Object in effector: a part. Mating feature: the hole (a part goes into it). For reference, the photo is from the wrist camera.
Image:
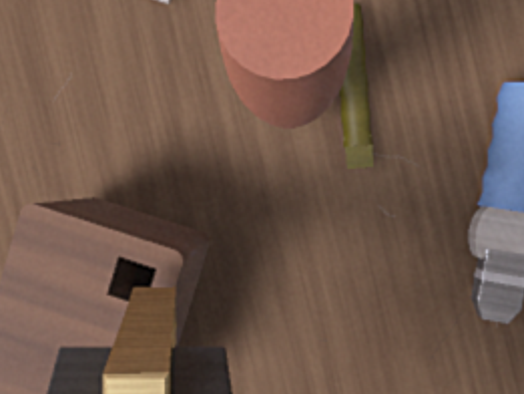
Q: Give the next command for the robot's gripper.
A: Tilt the part's back end 8° left and 3° up in the image, pivoting on its leading end. Turn it 17° clockwise, as seen from its back end. Move the part 0.74 cm left and 0.39 cm up in the image. Then slide it straight in.
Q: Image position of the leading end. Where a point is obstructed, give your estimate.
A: (155, 307)
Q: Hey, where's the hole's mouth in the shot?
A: (131, 281)
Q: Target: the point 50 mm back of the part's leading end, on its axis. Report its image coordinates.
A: (141, 377)
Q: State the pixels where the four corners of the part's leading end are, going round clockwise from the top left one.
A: (136, 289), (173, 289), (173, 325), (137, 325)
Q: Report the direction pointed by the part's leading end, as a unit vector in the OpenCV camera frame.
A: [0.00, -0.09, 1.00]
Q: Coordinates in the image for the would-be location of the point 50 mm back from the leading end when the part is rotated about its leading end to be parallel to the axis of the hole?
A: (98, 360)
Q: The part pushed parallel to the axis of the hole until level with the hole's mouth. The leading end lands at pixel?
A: (163, 299)
